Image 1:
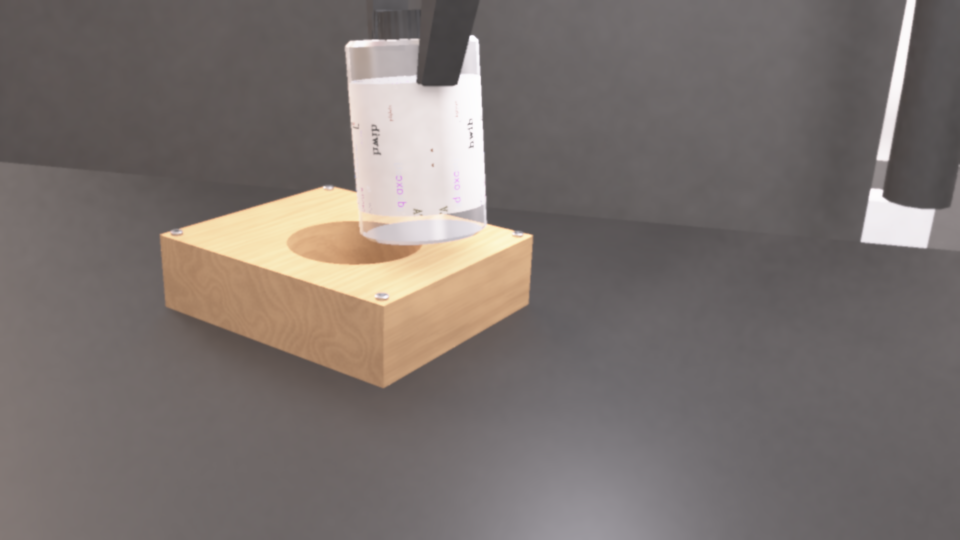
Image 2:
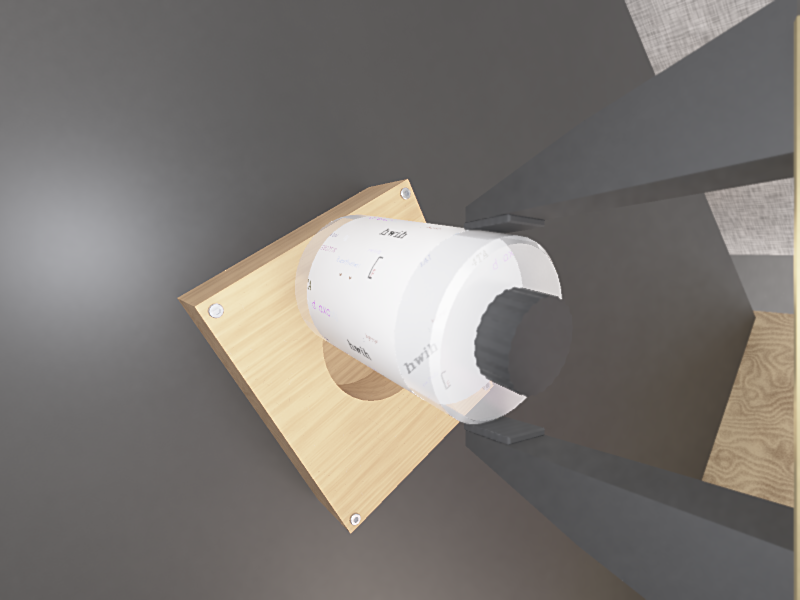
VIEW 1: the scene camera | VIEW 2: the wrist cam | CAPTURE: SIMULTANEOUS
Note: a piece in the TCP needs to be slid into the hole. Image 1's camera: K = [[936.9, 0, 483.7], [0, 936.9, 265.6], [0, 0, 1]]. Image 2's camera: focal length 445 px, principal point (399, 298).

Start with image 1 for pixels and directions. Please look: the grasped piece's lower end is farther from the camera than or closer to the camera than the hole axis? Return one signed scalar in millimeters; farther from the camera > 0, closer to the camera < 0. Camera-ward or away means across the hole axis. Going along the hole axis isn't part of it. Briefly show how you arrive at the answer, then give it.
Image 1: leading end at (423, 231), hole at (355, 241)
Image 2: leading end at (353, 280), hole at (381, 337)
Let g be the gap along the axis, d the offset away from image 1's camera, and s the offset to the right in image 1
s ≈ 32.0 mm
In image 1 it looks 4.6 mm out along the axis: 0.95 g + 0.32 d - 0.01 s = 4.6
In image 2 it looks -20.8 mm across the axis (down is positive): 1.0 d - 0.04 s = -20.8
Solving: g = 11.8 mm, d = -19.5 mm
=> -19.5
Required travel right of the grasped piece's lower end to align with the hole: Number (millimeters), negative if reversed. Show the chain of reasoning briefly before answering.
Leading end at (423, 231), hole at (355, 241)
Gap along the axis ≈ 12.0 mm
Pushed straight in, it lands at (423, 255)
Its miss has a component of 68.0 px right
Scale that way ≈ 2.12 px/mm
Offset = 68.0 / 2.12 = 32.1 mm
=> -32.1
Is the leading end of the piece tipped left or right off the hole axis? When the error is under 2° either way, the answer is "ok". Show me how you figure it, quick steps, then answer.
Leading end at (423, 231)
50 mm back along its center line: (417, 122)
If it were straight, that would be at (426, 124)
The difference has a component of 8.7 px left
At about 2.25 px/mm, that's 8.7 / 2.25 = 3.9 mm
Its back end leans asin(3.9 / 50) = 4° that way, so its leading end points right
=> right
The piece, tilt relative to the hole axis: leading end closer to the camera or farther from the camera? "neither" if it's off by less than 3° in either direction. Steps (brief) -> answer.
Leading end at (423, 231)
50 mm back along its center line: (417, 122)
If it were straight, that would be at (426, 124)
The difference has a component of 2.6 px farther from the camera
At about 0.47 px/mm, that's 2.6 / 0.47 = 5.5 mm
Its back end leans asin(5.5 / 50) = 6° that way, so its leading end points closer to the camera
=> closer
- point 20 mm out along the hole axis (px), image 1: (355, 201)
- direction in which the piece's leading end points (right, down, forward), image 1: [0.04, 0.97, 0.25]
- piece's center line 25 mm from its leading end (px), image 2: (386, 292)
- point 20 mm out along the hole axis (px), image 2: (405, 344)
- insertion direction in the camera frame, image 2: [-0.59, -0.09, 0.81]
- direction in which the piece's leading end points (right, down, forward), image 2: [-0.61, -0.22, 0.77]
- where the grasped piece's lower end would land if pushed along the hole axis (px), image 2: (340, 279)
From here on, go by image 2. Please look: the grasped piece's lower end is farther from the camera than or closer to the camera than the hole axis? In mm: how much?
29.3 mm closer
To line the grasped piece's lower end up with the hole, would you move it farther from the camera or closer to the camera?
farther
